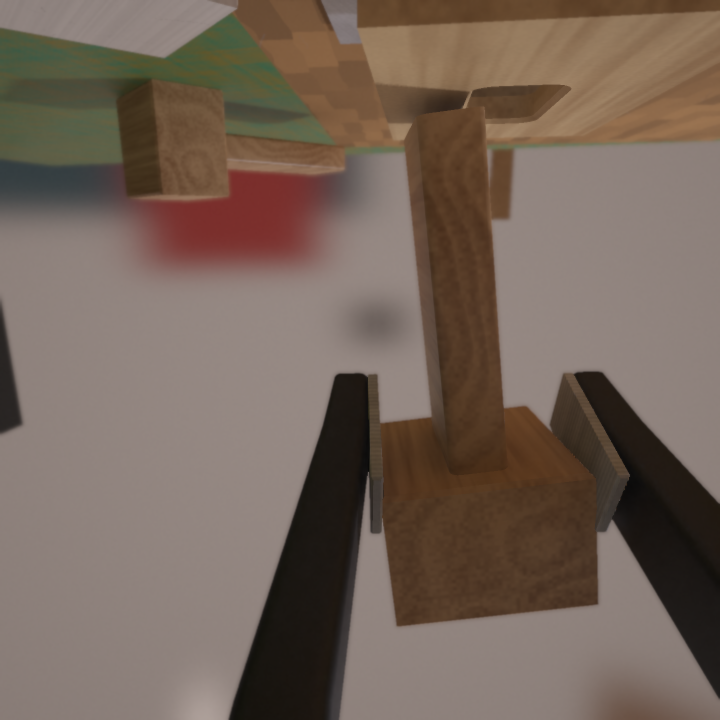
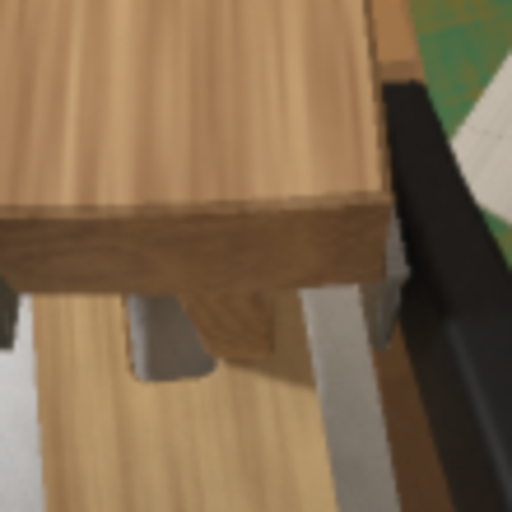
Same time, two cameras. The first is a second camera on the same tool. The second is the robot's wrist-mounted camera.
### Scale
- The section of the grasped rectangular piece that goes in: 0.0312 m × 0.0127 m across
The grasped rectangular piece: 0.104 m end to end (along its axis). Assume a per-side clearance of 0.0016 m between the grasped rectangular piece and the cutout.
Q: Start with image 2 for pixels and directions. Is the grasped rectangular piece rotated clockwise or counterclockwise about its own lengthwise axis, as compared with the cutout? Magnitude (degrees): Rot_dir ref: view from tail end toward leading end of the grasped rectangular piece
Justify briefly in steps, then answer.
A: Across its leading end, its midline runs from (205, 282) to (272, 278)
Matched to the cutout, that would run from (206, 285) to (272, 275)
So it's rolled about 6° clockwise
Answer: Clockwise, 6°
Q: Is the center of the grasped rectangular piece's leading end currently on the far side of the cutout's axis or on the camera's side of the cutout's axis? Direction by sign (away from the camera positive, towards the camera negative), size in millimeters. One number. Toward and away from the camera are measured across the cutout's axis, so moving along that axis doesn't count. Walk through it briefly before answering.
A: Image 2: leading end at (239, 280), cutout at (168, 294)
Image 1: leading end at (439, 126), cutout at (506, 107)
Let g be the gap along the axis, d the offset away from image 2's camera, and s the offset to the right in image 2
s ≈ 13.3 mm
In image 2 it looks 1.8 mm out along the axis: 0.26 g + 0.96 d - 0.12 s = 1.8
In image 1 it looks 2.7 mm out along the axis: 0.98 g + 0.18 d - 0.06 s = 2.7
Solving: g = 3.1 mm, d = 2.7 mm
Answer: 2.7
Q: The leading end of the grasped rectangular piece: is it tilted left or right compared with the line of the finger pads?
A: Right
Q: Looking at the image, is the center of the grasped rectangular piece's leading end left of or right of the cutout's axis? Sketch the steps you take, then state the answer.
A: Leading end at (239, 280), cutout at (168, 294)
Gap along the axis ≈ 3.0 mm
Pushed straight in, it lands at (238, 284)
Its miss has a component of 69.8 px right
Scale that way ≈ 5.24 px/mm
Offset = 69.8 / 5.24 = 13.3 mm
Answer: Right
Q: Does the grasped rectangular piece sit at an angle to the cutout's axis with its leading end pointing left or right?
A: Right
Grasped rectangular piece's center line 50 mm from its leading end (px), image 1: (458, 356)
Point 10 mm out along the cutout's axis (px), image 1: (504, 159)
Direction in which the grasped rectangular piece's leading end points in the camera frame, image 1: [-0.13, -0.96, -0.24]
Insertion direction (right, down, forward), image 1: [-0.01, -0.97, -0.25]
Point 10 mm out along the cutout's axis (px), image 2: (167, 280)
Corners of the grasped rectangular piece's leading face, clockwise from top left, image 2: (205, 207), (269, 203), (275, 356), (206, 359)
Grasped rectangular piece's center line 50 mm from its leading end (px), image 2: (213, 192)
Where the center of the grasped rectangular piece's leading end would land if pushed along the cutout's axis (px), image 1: (439, 110)
